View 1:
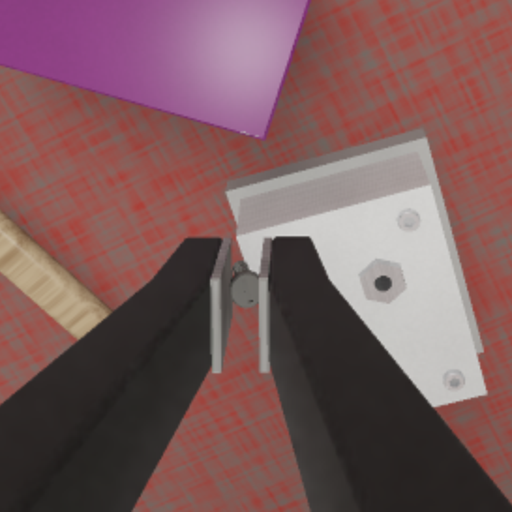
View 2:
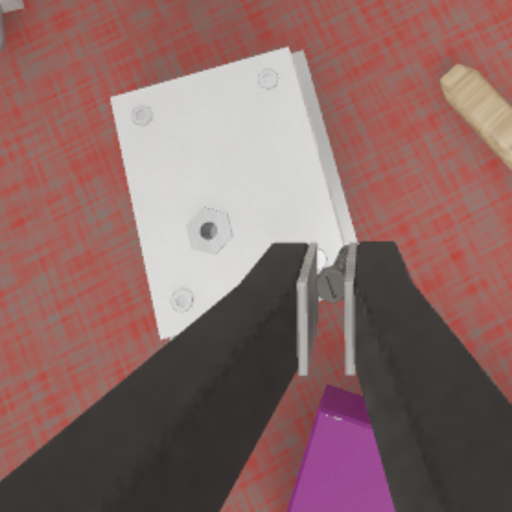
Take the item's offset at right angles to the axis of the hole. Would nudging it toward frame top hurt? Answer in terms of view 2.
No
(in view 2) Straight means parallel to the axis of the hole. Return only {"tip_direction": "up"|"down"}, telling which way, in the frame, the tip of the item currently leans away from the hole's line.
{"tip_direction": "up"}
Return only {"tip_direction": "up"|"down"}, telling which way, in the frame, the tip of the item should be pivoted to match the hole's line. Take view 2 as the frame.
{"tip_direction": "down"}
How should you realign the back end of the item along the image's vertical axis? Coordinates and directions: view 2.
Tilt it up
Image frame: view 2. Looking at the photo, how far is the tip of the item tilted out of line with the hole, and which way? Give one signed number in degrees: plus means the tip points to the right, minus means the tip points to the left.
7°
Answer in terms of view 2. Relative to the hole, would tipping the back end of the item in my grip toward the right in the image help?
Yes
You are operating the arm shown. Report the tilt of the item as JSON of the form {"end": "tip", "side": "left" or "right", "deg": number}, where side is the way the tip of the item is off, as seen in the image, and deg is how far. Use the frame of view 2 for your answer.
{"end": "tip", "side": "right", "deg": 7}
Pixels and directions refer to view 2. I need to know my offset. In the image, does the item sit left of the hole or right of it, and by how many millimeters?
Right of it, 26 mm
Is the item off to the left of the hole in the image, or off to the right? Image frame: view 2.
It's off to the right.
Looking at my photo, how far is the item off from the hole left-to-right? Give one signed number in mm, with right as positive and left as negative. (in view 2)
+26 mm
